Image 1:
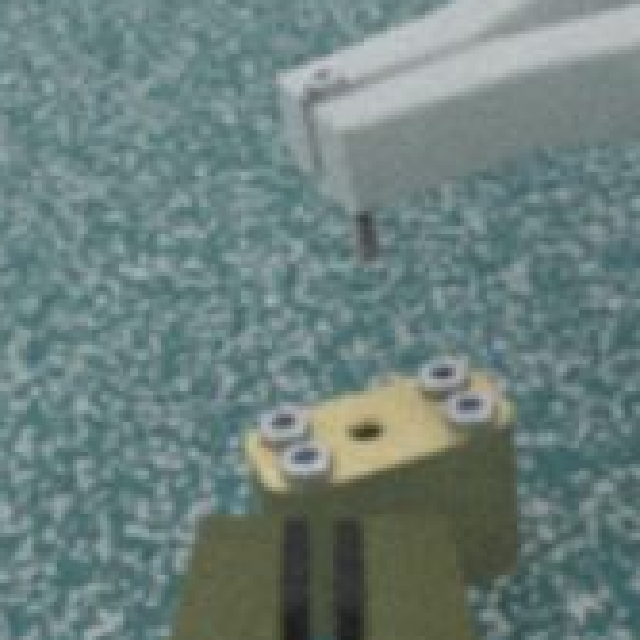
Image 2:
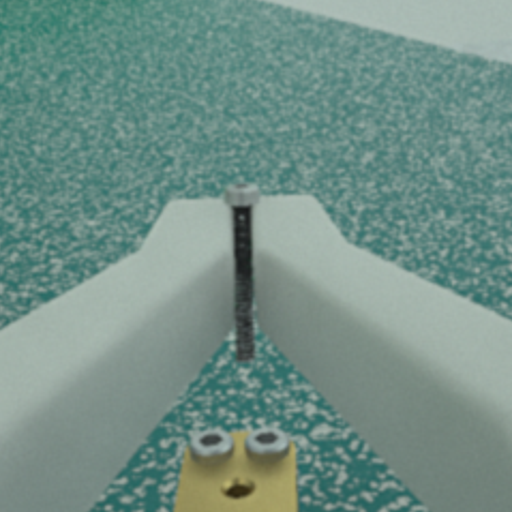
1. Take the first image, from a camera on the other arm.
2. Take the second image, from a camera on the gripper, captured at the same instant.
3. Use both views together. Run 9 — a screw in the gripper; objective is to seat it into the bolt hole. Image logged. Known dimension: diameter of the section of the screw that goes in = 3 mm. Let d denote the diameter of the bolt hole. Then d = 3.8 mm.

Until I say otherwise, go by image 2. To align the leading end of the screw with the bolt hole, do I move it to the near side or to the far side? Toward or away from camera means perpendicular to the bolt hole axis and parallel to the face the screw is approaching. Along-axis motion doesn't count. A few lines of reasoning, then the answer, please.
Image 2: tip at (245, 360), bolt hole at (238, 488)
Image 1: tip at (371, 256), bolt hole at (366, 429)
Let g be the gap along the axis, d the offset away from image 2's camera, and s the offset to the right in image 2
s ≈ 2.1 mm
In image 2 it looks 15.9 mm out along the axis: 0.83 g + 0.55 d = 15.9
In image 1 it looks 3.6 mm across the axis (right is positive): -0.94 d - 0.35 s = 3.6
Solving: g = 22.2 mm, d = -4.6 mm
So: Far side

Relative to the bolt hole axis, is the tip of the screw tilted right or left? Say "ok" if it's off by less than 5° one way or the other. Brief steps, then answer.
Tip at (245, 360)
20 mm back along its center line: (241, 213)
If it were straight, that would be at (236, 218)
The difference has a component of 5.9 px right
At about 7.64 px/mm, that's 5.9 / 7.64 = 0.8 mm
Its top leans asin(0.8 / 20) = 2° that way, so its tip points left
So: ok

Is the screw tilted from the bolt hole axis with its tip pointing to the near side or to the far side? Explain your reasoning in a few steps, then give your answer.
If it were straight, the screw would be seen about 63° from end-on
It's seen about 69° from end-on
Its top leans 69 - 63 = 6° to the far side, so its tip points to the near side
So: Near side

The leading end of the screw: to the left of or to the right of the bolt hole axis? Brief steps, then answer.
Tip at (245, 360), bolt hole at (238, 488)
Gap along the axis ≈ 22.2 mm
Pushed straight in, it lands at (254, 506)
Its miss has a component of 15.2 px right
Scale that way ≈ 7.09 px/mm
Offset = 15.2 / 7.09 = 2.1 mm
So: Right
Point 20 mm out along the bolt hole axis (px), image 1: (346, 291)
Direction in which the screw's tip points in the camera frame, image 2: [0.02, 0.99, 0.11]
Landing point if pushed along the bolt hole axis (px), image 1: (392, 409)

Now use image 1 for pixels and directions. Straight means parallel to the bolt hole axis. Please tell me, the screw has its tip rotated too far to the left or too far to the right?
Too far to the right.

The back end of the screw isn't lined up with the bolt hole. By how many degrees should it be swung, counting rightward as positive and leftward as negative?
+7°
